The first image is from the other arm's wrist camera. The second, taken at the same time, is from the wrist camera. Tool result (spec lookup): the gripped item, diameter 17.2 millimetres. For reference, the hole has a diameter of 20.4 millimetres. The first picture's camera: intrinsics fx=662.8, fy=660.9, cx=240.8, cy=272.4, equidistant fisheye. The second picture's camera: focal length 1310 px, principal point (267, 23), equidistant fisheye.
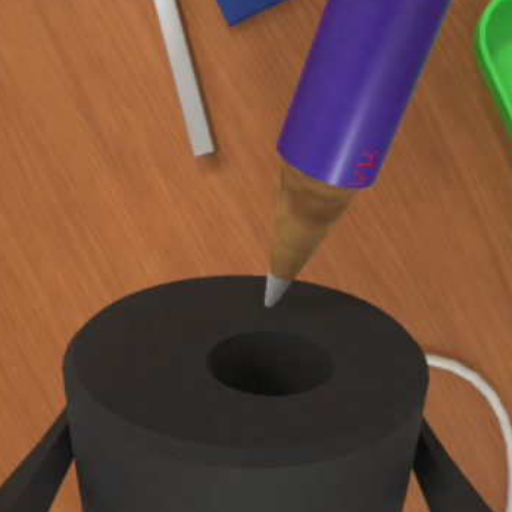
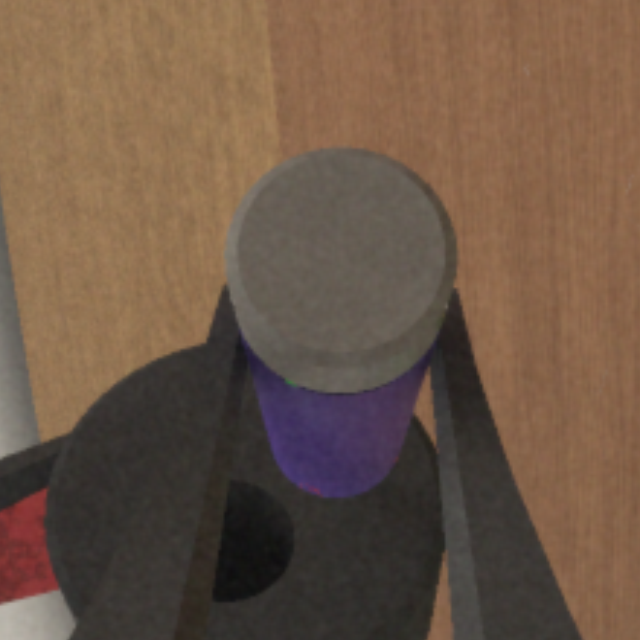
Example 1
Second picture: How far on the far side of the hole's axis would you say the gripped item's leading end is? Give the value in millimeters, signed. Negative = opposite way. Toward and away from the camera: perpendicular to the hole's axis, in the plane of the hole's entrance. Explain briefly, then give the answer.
The second picture: leading end at (335, 466), hole at (225, 539)
The first picture: leading end at (268, 304), hole at (270, 361)
Let g be the gap along the axis, d the offset away from the second picture's camera, and s the offset to the right in the second picture
s ≈ 17.1 mm
In the second picture it looks 8.4 mm out along the axis: 0.42 g + 0.9 d - 0.09 s = 8.4
In the first picture it looks 10.6 mm out along the axis: 0.86 g + 0.25 d + 0.43 s = 10.6
Solving: g = 0.7 mm, d = 10.7 mm
Answer: +10.7
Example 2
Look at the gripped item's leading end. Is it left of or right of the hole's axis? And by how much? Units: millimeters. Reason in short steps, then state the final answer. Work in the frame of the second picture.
Leading end at (335, 466), hole at (225, 539)
Gap along the axis ≈ 0.4 mm
Pushed straight in, it lands at (335, 467)
Its miss has a component of 114.5 px right
Scale that way ≈ 6.69 px/mm
Offset = 114.5 / 6.69 = 17.1 mm
Answer: right, 17.1 mm
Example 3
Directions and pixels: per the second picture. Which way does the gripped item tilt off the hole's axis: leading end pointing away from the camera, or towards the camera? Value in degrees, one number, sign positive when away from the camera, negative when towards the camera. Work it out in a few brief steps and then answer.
If it were straight, the gripped item would be seen about 28° from end-on
It's seen about 8° from end-on
Its rear end leans 28 - 8 = 20° towards the camera, so its leading end points away from the camera
Answer: +20
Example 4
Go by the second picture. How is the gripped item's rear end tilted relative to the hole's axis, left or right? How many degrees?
left, 2°
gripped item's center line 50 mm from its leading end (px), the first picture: (367, 53)
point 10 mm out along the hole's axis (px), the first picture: (272, 304)
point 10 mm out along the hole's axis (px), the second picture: (221, 511)
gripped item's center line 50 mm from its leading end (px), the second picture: (337, 405)
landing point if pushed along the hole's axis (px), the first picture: (268, 306)
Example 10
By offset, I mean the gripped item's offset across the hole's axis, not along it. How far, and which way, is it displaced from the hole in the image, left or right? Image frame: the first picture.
0.7 mm left
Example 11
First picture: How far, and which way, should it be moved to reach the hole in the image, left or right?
0.7 mm right
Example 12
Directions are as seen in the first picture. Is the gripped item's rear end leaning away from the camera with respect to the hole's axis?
no
